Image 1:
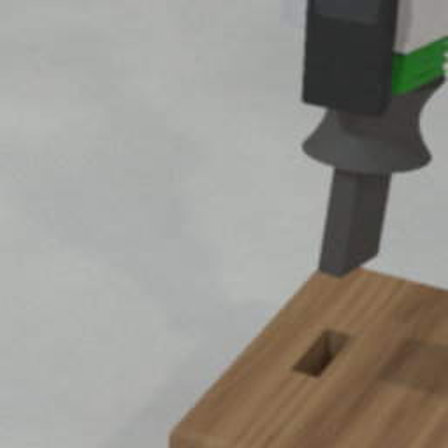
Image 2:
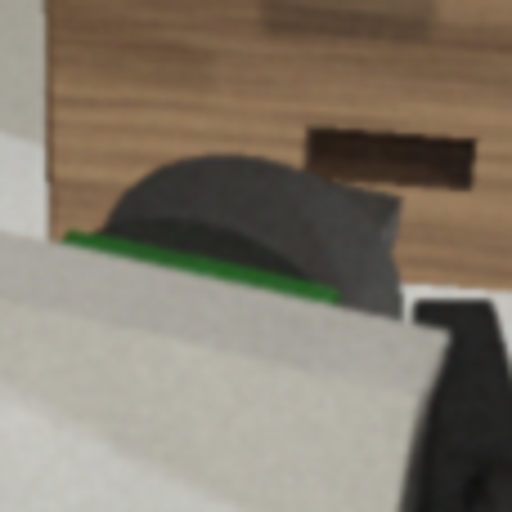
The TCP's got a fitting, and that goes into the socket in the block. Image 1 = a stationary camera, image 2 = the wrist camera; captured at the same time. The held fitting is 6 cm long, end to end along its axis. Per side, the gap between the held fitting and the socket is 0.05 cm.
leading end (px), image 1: [347, 264]
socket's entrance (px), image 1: [322, 352]
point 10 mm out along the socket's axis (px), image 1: [326, 310]
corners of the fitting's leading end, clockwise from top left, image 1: [318, 271], [354, 250], [376, 256], [340, 278]
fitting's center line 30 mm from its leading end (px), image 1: [371, 120]
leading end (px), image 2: [314, 200]
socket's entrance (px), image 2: [388, 158]
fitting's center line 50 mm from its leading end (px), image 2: [144, 424]
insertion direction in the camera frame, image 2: [0.10, -0.44, 0.89]
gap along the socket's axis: 17.8 mm
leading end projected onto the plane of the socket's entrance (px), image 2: [328, 144]
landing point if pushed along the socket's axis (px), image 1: [339, 339]

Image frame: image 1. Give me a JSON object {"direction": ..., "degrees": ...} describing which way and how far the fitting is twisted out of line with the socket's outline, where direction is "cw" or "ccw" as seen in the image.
{"direction": "cw", "degrees": 5}

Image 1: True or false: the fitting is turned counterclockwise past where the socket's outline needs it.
False

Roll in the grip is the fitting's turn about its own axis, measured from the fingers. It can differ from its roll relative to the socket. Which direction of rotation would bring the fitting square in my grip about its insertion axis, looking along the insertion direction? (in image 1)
Counterclockwise

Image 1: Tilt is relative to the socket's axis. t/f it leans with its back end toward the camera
false

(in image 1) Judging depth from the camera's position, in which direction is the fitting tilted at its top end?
Away from the camera's position

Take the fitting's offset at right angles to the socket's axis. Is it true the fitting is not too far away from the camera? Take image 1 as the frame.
No

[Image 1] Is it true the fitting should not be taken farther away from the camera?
Yes
